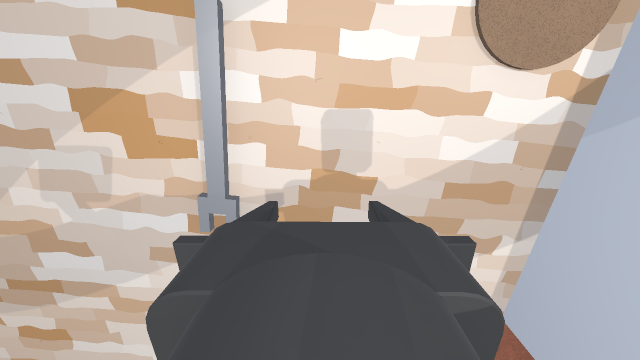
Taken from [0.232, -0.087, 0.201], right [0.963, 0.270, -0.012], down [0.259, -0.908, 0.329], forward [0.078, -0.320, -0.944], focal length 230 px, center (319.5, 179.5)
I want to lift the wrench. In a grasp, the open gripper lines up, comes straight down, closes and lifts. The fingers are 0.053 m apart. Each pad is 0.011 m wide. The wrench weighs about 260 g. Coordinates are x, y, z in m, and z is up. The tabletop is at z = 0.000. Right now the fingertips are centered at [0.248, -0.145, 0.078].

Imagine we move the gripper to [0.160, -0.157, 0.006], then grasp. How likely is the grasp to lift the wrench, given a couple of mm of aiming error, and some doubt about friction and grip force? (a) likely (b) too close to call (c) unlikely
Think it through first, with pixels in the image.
Open fingertips: [191, 157] and [252, 157]
Their height above the table: 0.006 m
Way in: clear.
The fingers overlap it by 0.003 m from their tips.
Width at the pads: 0.015 m
Once gripped, the pads press on it head-on.
Weight: about 260 g
Center of mass: [215, 142], 0.013 m horizontally from the middle of where it's gripped
The pads can hold that.
Answer: a

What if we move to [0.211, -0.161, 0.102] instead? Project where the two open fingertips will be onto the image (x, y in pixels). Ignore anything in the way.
[188, 239] and [294, 239]

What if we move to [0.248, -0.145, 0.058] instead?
[283, 195] and [362, 195]

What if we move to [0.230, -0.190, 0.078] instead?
[235, 261] and [317, 261]
